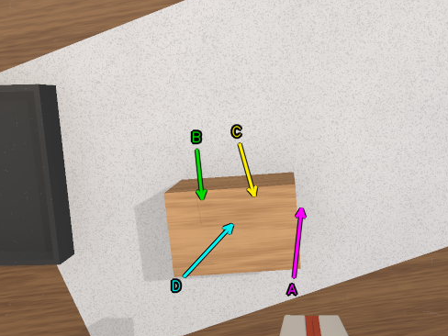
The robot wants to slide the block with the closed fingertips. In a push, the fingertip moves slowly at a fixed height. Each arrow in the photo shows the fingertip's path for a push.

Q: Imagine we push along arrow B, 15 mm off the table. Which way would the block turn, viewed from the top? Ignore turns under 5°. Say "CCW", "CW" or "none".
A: CCW
